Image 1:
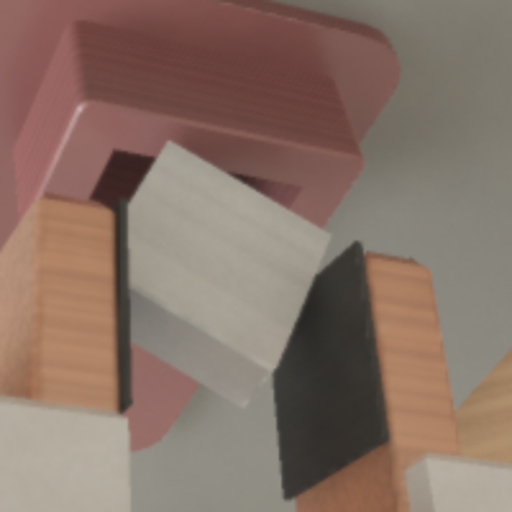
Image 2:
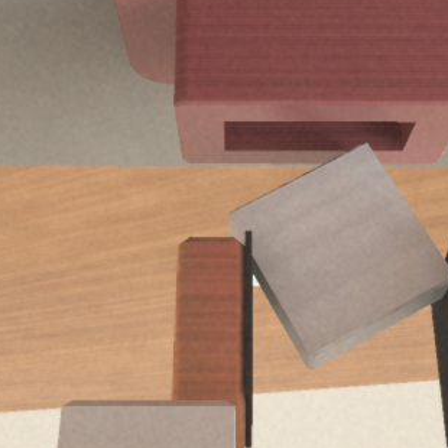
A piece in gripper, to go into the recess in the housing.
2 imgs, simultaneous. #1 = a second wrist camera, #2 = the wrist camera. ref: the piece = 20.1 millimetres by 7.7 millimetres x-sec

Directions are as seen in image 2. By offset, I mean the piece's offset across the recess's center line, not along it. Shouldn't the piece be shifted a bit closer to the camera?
Yes
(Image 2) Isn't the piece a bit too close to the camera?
No
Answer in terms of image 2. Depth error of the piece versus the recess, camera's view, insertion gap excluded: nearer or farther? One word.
farther
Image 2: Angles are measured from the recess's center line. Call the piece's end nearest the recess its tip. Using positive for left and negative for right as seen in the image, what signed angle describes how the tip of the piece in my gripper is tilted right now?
29°
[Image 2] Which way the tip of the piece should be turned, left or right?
It should be turned to the right.
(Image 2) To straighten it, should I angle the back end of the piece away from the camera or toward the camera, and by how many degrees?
Away from the camera, 5 degrees
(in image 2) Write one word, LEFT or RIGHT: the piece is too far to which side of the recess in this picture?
LEFT
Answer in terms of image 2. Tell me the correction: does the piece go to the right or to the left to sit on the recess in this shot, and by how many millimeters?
To the right, 2.6 millimeters
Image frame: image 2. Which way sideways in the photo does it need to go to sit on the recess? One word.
right
